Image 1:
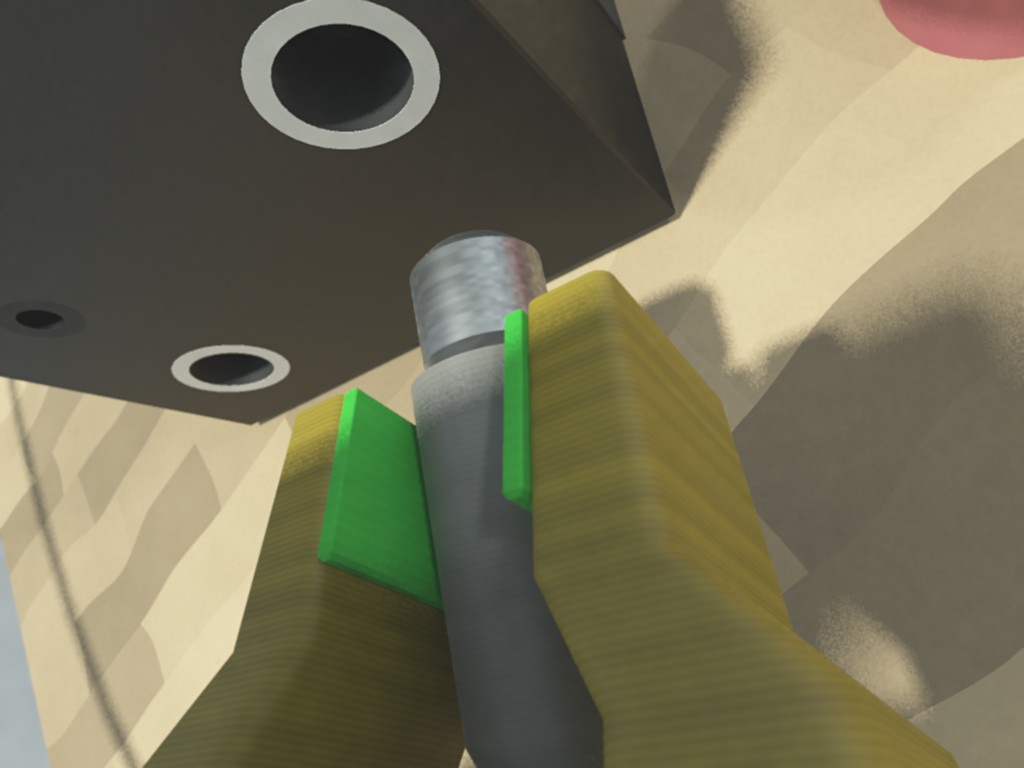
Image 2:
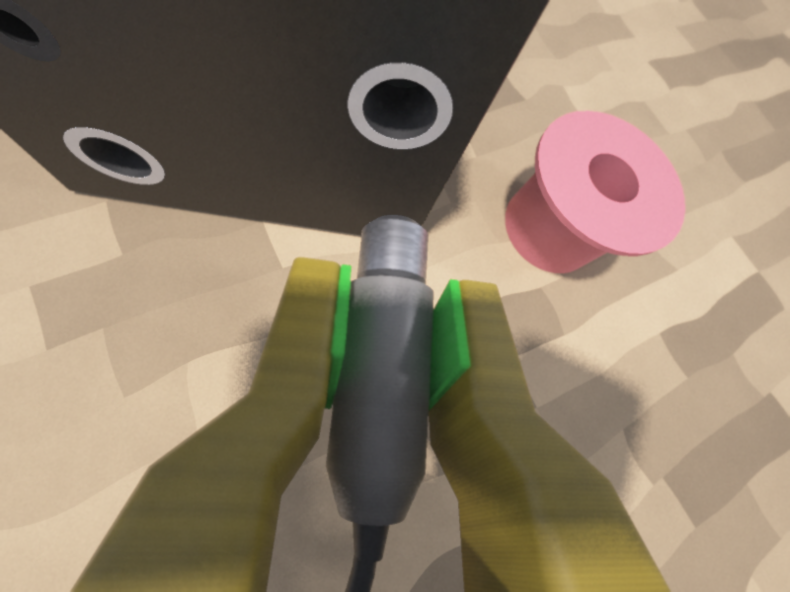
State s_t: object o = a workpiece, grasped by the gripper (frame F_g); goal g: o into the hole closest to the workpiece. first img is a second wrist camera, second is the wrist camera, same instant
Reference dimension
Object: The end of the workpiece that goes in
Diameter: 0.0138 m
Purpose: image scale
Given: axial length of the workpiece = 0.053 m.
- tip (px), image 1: (472, 255)
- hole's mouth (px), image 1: (344, 82)
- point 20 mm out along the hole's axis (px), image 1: (363, 250)
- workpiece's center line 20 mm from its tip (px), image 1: (507, 436)
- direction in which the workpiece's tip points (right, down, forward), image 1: [-0.19, -0.93, 0.32]
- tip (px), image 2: (395, 226)
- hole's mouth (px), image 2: (400, 111)
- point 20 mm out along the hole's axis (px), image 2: (393, 204)
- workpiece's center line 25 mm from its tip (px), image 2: (385, 346)
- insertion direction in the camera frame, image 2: [0.06, -0.95, 0.32]
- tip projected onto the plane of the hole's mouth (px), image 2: (400, 161)
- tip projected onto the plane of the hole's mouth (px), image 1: (450, 132)
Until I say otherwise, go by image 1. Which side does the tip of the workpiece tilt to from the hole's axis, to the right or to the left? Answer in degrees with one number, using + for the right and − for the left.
-1
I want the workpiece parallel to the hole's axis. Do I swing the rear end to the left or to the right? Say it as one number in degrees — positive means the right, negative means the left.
-1
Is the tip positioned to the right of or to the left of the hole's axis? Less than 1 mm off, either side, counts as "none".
right
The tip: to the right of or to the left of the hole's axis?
right
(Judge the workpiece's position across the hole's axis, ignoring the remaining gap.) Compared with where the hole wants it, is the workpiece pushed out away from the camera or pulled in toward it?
Pushed out
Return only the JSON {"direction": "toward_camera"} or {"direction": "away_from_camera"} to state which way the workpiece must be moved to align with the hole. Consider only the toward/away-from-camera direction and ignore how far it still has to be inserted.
{"direction": "toward_camera"}
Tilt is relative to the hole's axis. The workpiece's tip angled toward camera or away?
toward
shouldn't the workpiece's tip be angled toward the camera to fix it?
no
